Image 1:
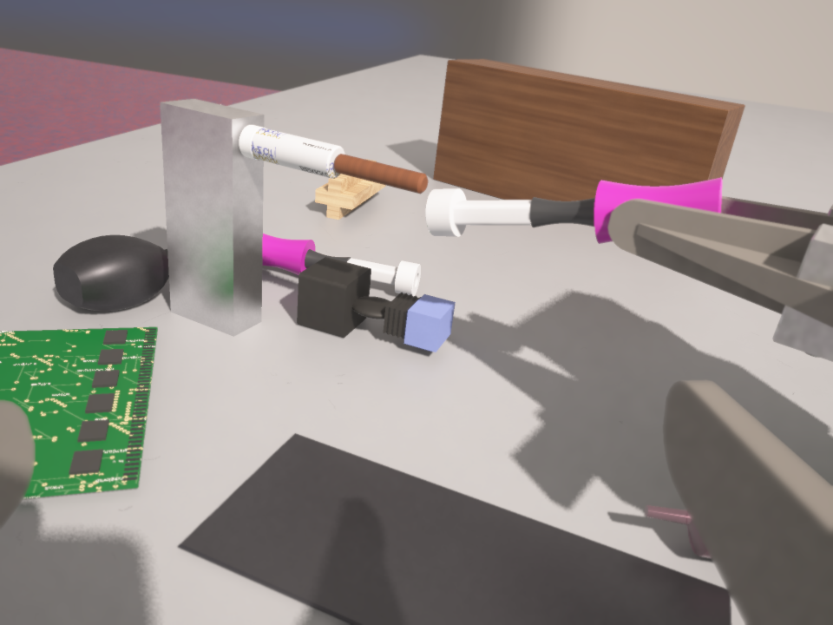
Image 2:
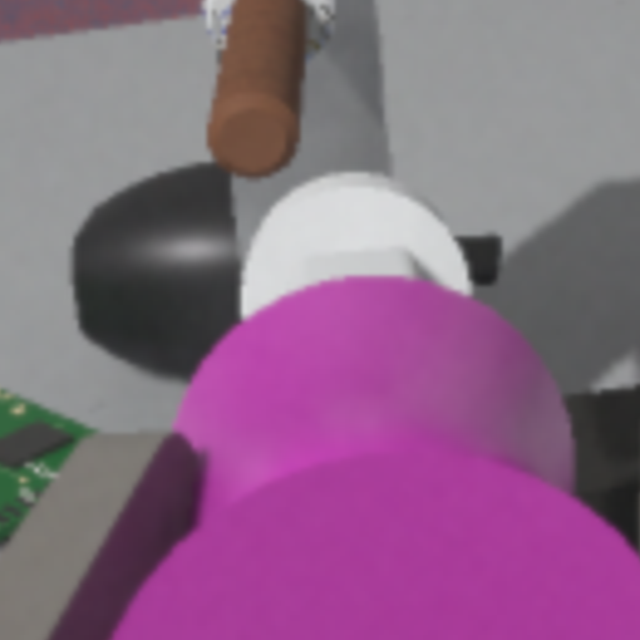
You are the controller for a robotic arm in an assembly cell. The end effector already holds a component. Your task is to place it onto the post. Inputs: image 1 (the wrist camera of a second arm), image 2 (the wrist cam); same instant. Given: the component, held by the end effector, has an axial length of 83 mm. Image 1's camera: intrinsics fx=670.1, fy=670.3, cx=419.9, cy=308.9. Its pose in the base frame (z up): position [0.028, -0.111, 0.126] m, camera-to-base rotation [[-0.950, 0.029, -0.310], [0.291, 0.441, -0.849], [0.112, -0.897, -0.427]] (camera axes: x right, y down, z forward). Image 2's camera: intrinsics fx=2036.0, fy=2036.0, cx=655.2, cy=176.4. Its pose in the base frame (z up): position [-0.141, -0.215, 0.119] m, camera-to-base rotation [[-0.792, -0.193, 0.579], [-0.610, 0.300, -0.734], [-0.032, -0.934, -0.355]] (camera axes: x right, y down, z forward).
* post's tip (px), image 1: (424, 184)
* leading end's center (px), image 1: (434, 212)
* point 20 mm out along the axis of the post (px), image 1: (484, 199)
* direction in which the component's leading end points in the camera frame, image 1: [-0.90, -0.06, 0.43]
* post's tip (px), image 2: (252, 140)
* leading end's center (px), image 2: (354, 278)
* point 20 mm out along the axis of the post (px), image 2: (237, 252)
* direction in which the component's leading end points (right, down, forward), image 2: [-0.16, -0.12, 0.98]
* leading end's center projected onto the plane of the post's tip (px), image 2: (354, 267)
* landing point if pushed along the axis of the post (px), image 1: (429, 211)
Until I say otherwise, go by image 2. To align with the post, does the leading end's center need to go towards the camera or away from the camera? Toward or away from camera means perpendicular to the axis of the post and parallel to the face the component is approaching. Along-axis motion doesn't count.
towards
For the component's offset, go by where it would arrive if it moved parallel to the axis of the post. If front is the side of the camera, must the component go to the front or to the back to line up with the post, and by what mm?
To the front, 9.0 mm.
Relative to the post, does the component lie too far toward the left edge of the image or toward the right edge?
It lies too far toward the right edge.
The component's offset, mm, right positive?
7.5 mm
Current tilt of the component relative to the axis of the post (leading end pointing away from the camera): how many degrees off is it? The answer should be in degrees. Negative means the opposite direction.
14
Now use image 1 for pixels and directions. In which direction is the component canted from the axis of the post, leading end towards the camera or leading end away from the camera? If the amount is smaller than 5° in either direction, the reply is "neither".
neither
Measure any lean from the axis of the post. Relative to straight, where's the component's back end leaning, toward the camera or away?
It's leaning toward the camera.
